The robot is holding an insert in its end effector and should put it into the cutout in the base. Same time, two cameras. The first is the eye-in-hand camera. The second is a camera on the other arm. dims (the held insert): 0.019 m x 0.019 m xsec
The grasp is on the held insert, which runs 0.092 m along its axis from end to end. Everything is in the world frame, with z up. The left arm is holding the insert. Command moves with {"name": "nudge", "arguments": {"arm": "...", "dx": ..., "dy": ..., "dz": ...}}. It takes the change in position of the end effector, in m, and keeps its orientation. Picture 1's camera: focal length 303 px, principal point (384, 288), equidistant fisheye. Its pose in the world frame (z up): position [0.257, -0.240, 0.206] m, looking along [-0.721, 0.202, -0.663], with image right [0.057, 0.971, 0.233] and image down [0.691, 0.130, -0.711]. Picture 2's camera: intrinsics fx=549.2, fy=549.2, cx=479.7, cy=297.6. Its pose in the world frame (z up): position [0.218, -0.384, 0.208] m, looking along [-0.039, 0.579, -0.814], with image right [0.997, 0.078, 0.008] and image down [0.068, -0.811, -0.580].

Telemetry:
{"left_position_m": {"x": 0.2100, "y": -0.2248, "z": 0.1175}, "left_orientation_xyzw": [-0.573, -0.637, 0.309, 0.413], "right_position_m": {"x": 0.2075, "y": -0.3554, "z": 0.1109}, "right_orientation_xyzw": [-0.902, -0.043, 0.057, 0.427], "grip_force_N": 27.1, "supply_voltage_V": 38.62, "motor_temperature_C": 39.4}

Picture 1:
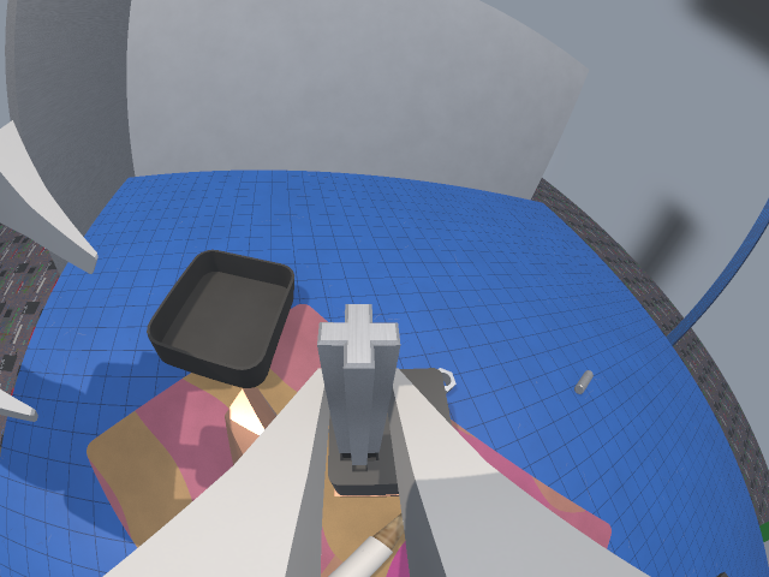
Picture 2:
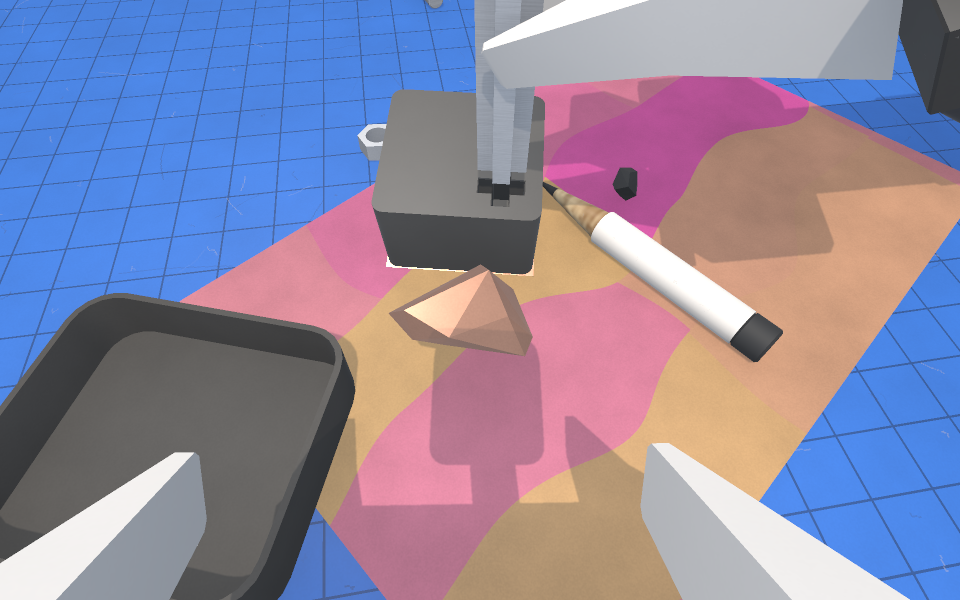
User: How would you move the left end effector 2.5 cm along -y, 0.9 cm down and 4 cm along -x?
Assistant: {"name": "nudge", "arguments": {"arm": "left", "dx": -0.0400, "dy": -0.0250, "dz": -0.0090}}
